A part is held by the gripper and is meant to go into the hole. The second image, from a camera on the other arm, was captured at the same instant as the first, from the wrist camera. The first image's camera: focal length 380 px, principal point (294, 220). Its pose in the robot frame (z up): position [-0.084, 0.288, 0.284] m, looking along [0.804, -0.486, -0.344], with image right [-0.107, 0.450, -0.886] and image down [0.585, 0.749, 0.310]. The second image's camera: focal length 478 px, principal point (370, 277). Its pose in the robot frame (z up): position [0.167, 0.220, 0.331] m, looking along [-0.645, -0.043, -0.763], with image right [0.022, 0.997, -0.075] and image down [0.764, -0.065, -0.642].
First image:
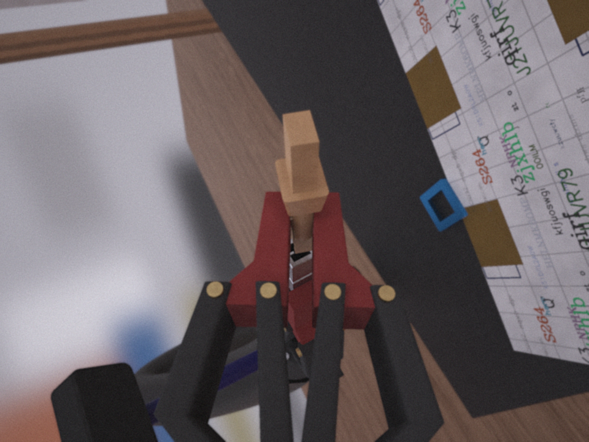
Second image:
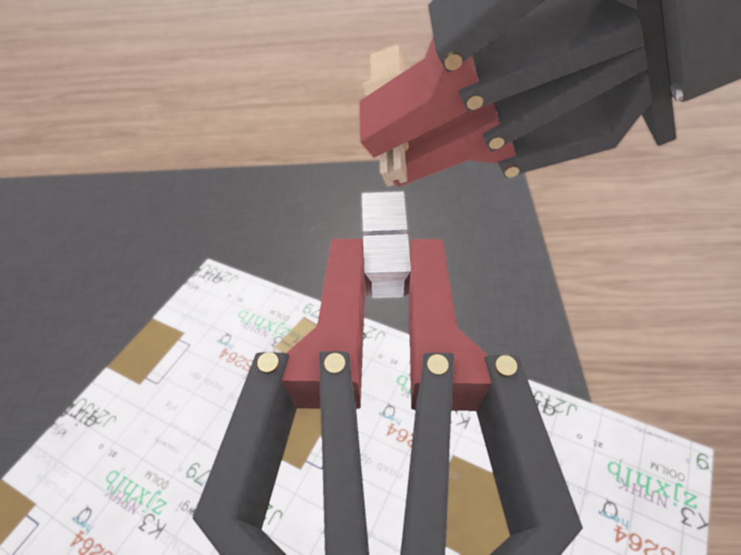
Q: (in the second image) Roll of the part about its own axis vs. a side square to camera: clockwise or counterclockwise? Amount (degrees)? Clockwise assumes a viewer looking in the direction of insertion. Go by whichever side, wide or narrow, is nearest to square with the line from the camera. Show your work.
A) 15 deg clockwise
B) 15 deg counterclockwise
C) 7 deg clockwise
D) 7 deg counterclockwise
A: Across its leading end, its midline runs from (383, 180) to (404, 174)
Square to the camera, that would run from (383, 178) to (404, 176)
So it's rolled about 15° clockwise
Answer: A

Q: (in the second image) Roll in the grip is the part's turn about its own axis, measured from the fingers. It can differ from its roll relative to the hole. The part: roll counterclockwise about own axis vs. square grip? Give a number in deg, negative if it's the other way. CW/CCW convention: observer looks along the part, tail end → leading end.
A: 12

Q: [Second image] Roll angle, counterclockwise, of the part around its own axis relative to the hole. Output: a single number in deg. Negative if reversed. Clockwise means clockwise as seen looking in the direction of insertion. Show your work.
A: Across its leading end, its midline runs from (383, 180) to (404, 174)
Matched to the hole, that would run from (383, 177) to (404, 177)
So it's rolled about 19° clockwise
Answer: -19

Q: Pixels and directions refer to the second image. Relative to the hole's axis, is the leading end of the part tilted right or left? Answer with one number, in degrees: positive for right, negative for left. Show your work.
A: Leading end at (394, 177)
50 mm back along its center line: (388, 79)
If it were straight, that would be at (386, 81)
The difference has a component of 1.9 px right
At about 2.64 px/mm, that's 1.9 / 2.64 = 0.7 mm
Its tail end leans asin(0.7 / 50) = 1° that way, so its leading end points left
Answer: -1

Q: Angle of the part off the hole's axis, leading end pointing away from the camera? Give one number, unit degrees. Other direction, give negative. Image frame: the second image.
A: 1
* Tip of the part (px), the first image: (302, 244)
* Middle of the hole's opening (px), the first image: (297, 250)
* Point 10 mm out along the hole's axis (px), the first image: (297, 238)
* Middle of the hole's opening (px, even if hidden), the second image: (382, 205)
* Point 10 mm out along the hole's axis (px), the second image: (381, 181)
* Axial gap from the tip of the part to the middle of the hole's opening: 11.4 mm
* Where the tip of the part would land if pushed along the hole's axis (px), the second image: (396, 204)
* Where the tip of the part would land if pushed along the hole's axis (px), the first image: (302, 257)
